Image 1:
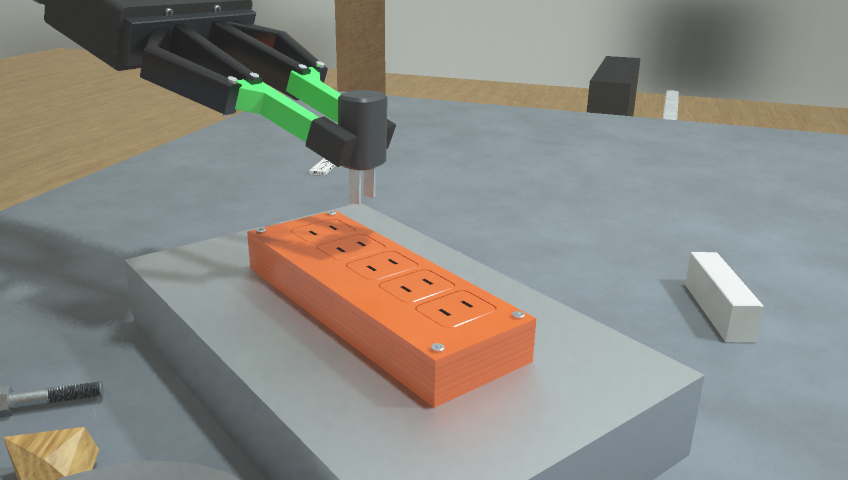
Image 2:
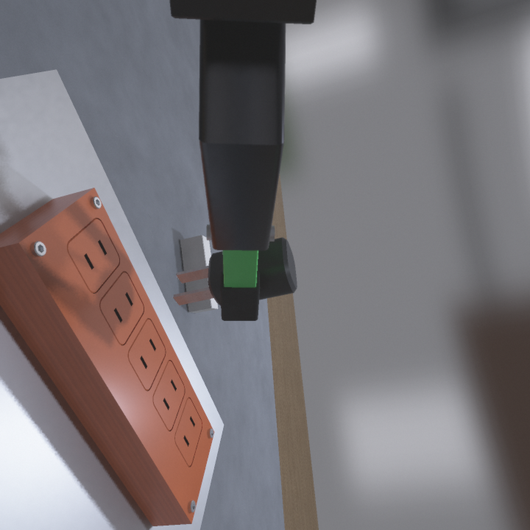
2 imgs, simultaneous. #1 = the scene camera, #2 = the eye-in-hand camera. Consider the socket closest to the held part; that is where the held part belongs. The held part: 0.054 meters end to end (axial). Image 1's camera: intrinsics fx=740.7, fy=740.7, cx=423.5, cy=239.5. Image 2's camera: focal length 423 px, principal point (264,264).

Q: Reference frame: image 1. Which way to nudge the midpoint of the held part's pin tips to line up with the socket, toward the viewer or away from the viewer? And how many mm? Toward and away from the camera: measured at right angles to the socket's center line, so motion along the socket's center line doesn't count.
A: toward, 3.8 mm
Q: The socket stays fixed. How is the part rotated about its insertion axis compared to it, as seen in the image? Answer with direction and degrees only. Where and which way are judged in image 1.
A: counterclockwise 21 degrees
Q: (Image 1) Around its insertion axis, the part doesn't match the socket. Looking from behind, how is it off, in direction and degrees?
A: Counter-clockwise by 21°
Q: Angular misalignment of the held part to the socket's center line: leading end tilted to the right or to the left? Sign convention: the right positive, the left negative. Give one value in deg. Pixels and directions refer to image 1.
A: -1
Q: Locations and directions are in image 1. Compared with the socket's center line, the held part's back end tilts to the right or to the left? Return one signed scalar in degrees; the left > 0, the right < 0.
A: -1
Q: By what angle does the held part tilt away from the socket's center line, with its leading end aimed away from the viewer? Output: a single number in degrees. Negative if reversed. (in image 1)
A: -1
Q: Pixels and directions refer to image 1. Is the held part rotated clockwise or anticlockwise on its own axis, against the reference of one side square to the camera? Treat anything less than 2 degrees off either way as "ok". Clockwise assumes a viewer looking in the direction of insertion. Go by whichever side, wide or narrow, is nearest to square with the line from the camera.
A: clockwise
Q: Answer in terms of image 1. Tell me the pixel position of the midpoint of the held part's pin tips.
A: (362,199)
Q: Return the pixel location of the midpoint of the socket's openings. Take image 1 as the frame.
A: (351,246)
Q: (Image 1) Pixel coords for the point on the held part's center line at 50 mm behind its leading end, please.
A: (362,102)
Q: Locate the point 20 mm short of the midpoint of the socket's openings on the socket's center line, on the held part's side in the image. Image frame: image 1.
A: (350,210)
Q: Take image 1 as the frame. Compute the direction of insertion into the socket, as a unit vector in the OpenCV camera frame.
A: [-0.01, 0.92, 0.39]
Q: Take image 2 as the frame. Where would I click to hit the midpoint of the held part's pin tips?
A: (177,289)
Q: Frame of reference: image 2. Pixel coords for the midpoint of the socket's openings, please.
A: (123,307)
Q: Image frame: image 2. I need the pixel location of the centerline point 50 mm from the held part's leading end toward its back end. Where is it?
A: (282,266)
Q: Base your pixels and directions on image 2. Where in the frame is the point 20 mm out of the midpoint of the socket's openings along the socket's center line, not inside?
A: (163,299)
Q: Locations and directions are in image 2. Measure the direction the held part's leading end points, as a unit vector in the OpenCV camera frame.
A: [-0.96, 0.21, 0.20]
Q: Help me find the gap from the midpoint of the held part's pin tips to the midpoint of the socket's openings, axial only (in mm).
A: 24.3 mm
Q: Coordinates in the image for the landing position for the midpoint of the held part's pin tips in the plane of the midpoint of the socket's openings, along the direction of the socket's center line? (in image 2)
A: (130,298)
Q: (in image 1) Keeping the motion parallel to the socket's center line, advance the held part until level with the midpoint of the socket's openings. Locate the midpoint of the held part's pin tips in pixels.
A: (363,243)
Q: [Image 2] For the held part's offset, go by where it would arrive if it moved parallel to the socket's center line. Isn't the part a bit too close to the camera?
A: No
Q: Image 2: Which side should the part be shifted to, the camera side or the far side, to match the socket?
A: The camera side, 6.5 mm.
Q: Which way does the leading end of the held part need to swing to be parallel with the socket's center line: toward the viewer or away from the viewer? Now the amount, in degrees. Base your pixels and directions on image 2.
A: away, 1 degree
